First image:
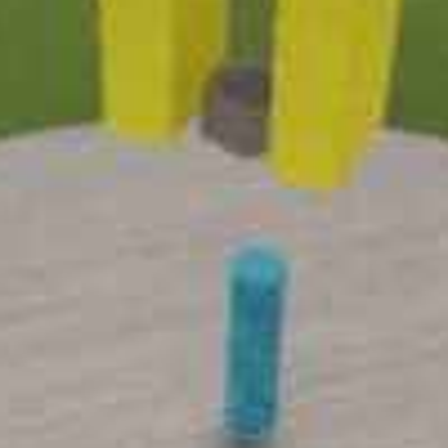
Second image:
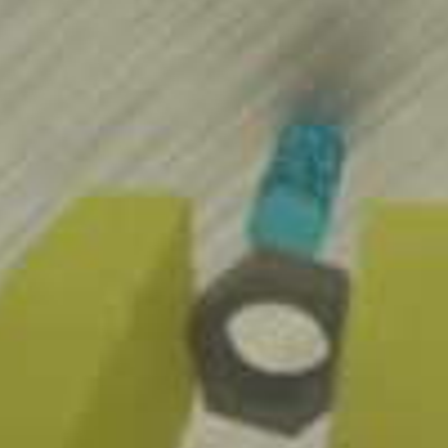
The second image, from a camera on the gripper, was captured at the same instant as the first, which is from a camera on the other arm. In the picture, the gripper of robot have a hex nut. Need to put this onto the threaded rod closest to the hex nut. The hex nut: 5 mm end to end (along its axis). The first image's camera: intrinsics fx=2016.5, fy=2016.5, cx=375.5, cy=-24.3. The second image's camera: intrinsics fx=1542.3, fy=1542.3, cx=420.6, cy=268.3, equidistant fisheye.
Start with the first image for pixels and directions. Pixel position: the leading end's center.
(252, 128)

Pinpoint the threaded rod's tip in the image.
(258, 263)

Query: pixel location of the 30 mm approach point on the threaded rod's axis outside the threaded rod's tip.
(270, 26)

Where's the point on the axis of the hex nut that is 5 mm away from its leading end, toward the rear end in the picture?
(254, 88)

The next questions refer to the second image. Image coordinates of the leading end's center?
(281, 323)

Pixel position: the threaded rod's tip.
(286, 231)

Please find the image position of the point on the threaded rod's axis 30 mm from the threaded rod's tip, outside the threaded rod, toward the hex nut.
(232, 412)

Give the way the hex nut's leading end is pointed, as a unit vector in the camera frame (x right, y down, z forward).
[0.02, -0.35, 0.94]

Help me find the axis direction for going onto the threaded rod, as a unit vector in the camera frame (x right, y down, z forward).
[0.02, -0.35, 0.94]

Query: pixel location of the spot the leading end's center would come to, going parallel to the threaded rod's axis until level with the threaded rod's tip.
(305, 232)

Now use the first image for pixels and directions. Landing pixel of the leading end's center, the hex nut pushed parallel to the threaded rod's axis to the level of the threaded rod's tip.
(246, 260)

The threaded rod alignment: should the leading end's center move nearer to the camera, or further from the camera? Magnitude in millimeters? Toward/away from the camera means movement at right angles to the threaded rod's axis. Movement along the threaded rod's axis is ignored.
0 mm

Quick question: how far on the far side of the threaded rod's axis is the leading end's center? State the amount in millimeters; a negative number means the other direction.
0

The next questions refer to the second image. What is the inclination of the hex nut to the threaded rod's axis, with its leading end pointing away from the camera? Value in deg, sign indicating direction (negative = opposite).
0
